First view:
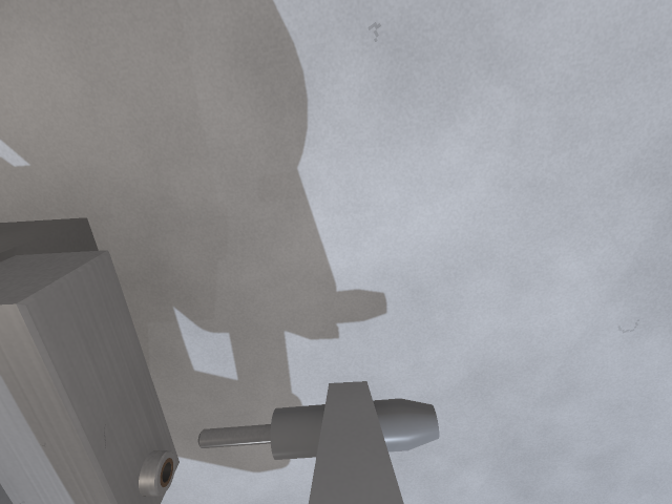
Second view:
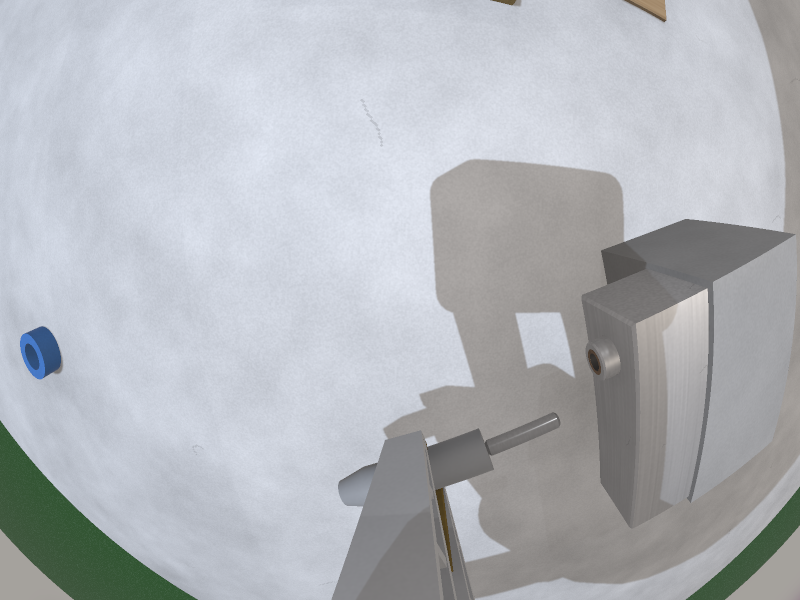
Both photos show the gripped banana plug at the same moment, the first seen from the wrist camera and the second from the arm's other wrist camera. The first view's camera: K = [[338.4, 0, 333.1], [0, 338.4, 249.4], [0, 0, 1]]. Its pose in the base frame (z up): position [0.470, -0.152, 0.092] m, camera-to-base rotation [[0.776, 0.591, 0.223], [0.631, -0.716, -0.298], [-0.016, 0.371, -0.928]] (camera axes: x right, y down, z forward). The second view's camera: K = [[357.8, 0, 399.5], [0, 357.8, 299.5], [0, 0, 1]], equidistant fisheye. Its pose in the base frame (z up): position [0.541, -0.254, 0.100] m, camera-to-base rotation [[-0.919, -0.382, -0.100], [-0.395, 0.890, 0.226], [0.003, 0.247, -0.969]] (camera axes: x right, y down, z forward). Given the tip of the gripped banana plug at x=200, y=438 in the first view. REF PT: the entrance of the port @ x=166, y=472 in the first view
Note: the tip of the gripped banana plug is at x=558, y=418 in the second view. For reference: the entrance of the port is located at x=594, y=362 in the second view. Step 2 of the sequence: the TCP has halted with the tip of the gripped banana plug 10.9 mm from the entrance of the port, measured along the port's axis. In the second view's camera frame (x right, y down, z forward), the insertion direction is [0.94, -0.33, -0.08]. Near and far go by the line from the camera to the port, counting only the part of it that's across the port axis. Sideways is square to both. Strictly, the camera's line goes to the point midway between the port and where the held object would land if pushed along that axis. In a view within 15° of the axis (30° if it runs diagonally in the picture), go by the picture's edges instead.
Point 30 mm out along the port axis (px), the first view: x=287, y=468
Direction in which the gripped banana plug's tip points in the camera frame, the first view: [-0.99, 0.11, 0.06]
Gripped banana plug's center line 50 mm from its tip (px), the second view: x=360, y=489
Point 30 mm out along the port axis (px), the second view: x=469, y=410
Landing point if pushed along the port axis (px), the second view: x=598, y=401
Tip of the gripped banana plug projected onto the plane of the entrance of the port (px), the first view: x=155, y=440
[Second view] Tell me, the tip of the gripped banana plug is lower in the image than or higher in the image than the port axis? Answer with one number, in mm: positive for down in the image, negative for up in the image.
9
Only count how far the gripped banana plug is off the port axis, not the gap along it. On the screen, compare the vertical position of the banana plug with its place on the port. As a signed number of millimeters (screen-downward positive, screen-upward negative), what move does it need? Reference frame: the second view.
-9 mm
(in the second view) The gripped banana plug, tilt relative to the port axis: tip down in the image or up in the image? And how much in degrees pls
Up, 2°
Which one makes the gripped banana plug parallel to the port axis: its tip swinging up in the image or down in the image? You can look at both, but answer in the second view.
Down
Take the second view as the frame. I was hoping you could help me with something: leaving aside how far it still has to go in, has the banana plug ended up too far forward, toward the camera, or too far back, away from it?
back
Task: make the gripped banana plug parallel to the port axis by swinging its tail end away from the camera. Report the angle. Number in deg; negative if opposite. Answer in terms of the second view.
-2
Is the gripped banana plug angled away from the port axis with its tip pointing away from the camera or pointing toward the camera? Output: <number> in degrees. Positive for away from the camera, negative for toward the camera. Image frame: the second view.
-2
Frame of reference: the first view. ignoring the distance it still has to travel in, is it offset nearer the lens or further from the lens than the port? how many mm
nearer the lens, 9 mm
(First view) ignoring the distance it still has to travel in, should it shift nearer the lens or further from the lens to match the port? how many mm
further from the lens, 9 mm
